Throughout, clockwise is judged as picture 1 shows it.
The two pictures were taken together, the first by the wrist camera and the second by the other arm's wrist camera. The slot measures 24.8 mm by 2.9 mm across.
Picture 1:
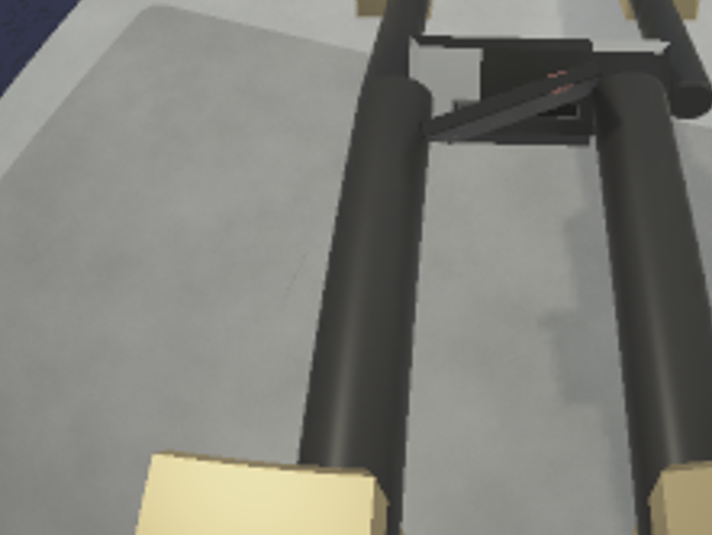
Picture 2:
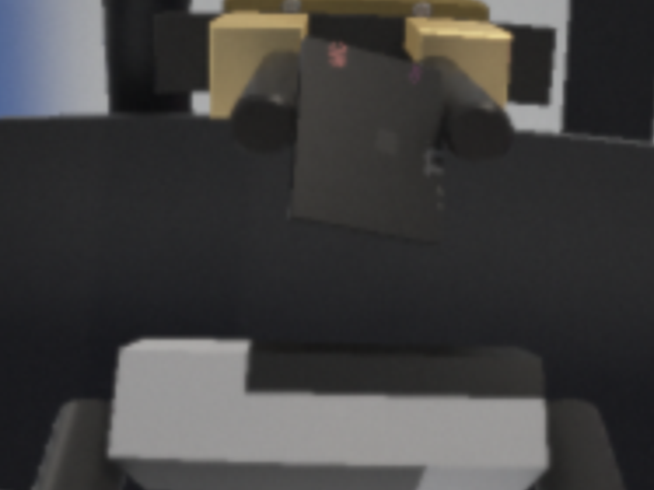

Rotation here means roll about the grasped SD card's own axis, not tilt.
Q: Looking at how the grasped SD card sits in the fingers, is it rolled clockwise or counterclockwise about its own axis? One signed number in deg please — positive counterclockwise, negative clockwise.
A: 19

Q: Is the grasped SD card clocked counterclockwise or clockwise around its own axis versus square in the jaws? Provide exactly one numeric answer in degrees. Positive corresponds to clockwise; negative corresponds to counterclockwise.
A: -19
